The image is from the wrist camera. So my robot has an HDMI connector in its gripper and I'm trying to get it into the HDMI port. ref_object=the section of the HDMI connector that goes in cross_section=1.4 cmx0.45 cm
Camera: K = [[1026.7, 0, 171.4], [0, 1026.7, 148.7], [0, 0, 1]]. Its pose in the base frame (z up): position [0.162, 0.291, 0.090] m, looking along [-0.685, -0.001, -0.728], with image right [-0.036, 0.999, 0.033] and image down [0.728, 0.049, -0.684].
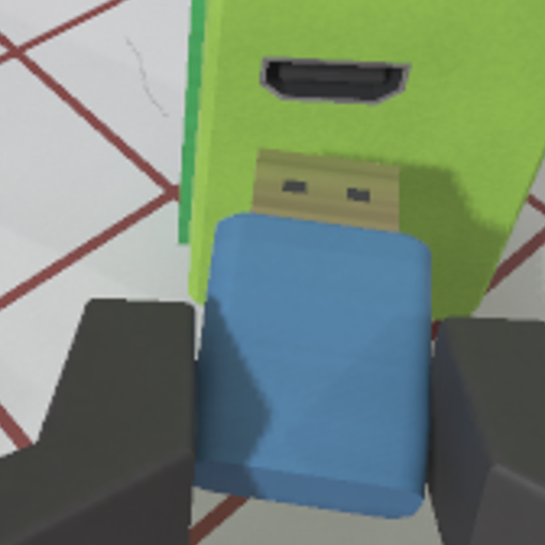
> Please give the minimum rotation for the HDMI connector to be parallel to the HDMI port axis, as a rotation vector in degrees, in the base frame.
[0, -8, 6]
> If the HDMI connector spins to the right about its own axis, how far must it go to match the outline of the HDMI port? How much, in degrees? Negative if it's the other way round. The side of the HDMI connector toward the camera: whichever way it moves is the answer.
0
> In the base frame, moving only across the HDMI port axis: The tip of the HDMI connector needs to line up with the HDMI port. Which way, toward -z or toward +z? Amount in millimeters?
1.3 mm +z
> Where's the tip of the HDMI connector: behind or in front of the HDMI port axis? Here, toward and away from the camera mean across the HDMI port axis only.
behind
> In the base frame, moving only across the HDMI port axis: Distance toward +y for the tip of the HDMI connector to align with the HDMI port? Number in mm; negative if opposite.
1.3
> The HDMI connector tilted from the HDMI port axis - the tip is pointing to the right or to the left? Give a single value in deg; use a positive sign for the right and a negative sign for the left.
8
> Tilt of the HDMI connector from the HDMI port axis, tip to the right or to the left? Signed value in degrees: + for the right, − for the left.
8
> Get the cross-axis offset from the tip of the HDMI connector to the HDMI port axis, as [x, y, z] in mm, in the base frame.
[0.0, 1.3, 1.3]
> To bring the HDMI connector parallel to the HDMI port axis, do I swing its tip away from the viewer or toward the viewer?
away
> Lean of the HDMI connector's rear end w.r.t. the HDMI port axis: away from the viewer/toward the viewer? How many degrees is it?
7° away
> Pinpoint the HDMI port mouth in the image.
[332, 81]
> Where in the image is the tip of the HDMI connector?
[325, 167]
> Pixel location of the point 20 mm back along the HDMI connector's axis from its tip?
[312, 350]
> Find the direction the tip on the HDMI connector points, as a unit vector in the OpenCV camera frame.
[0.14, -0.81, 0.57]
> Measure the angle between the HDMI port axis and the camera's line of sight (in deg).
43
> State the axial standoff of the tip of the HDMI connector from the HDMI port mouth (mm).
11.4
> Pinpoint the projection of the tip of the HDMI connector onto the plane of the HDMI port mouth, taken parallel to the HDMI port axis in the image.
[318, 89]
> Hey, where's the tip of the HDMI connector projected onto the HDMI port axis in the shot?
[340, 159]
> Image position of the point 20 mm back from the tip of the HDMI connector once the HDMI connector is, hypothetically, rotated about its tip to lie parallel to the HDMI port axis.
[340, 336]
